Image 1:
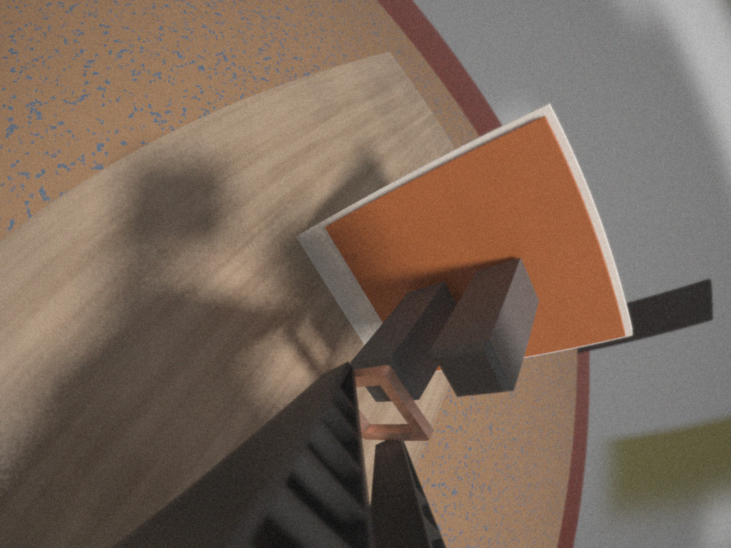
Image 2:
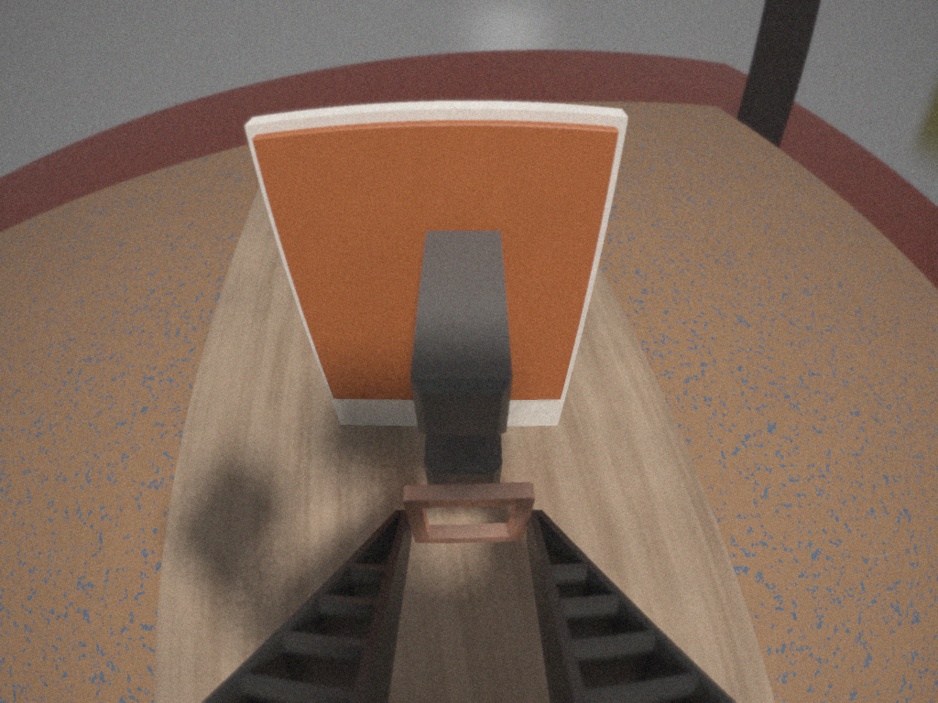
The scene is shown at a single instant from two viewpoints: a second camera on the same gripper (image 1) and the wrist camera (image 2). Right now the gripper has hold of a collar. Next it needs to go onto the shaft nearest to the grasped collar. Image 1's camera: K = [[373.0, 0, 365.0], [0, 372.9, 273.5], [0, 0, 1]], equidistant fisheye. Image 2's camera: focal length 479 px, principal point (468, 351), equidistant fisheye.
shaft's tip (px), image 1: (381, 385)
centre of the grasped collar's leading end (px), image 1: (378, 402)
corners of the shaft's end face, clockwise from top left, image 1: (353, 370), (386, 365), (409, 400), (375, 401)
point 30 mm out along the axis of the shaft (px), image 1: (332, 450)
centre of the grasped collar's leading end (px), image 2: (468, 508)
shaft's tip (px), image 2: (463, 487)
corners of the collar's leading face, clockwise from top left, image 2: (403, 484), (534, 481), (521, 527), (415, 529)
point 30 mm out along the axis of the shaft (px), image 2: (462, 597)
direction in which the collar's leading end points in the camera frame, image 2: [-0.03, -0.74, 0.67]
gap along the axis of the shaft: 7 mm
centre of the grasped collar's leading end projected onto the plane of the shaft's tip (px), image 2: (468, 483)
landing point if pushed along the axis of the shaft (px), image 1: (388, 387)
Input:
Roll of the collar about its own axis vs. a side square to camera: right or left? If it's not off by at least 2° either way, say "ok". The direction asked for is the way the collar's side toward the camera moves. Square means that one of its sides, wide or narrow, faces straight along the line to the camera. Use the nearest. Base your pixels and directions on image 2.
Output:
ok
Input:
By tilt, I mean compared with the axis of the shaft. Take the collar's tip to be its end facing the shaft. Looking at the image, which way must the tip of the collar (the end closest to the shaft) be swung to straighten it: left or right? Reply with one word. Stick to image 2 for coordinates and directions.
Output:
right
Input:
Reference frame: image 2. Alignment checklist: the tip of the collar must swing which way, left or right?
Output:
right
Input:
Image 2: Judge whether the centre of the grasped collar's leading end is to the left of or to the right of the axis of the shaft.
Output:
right
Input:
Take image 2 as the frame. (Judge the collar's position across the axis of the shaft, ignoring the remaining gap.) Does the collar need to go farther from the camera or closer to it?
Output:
Farther from the camera, by 2 mm.
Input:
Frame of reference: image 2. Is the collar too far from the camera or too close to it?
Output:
Too close to the camera, by 2 mm.
